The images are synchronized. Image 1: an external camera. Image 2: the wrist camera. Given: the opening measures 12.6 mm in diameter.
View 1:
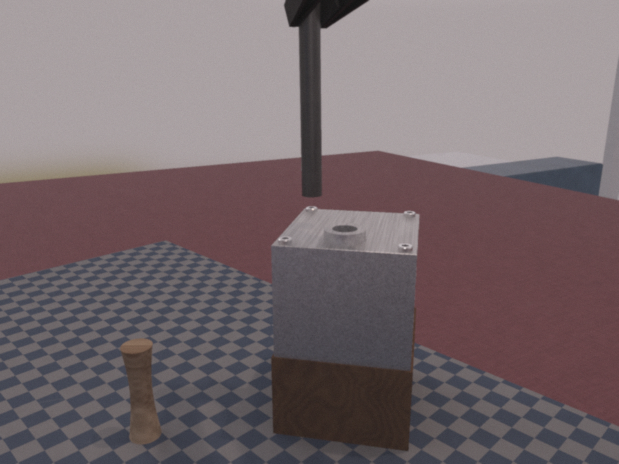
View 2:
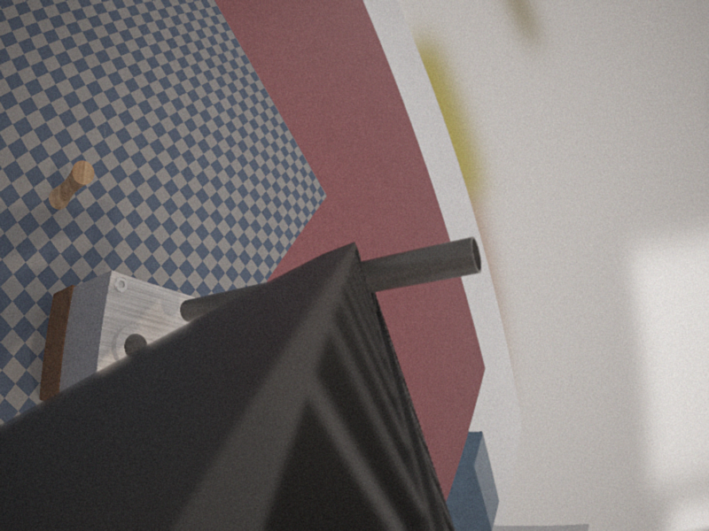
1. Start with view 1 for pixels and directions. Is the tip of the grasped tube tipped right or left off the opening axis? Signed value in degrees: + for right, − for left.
0.7
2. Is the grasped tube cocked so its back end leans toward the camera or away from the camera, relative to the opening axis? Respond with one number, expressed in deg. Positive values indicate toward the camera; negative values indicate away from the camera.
-0.6
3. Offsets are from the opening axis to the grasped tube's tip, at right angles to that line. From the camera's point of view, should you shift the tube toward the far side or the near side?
The near side
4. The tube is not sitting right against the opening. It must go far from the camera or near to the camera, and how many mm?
Near to the camera, by 23.3 mm.
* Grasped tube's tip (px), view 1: (311, 195)
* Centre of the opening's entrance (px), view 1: (344, 228)
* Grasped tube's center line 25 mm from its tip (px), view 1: (311, 147)
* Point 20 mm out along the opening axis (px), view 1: (345, 188)
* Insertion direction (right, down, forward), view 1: [0.00, 0.96, 0.28]
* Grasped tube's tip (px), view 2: (189, 310)
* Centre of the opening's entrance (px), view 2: (136, 347)
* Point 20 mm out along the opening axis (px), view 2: (157, 346)
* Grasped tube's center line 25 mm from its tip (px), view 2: (222, 304)
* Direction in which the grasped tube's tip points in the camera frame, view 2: [-0.85, 0.18, 0.50]
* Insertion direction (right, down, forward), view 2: [-0.84, 0.17, 0.51]
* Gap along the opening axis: 11.3 mm
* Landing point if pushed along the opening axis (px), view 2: (176, 313)
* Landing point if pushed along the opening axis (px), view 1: (312, 216)
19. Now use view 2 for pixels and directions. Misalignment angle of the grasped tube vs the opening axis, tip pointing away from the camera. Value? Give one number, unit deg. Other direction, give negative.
-0.7
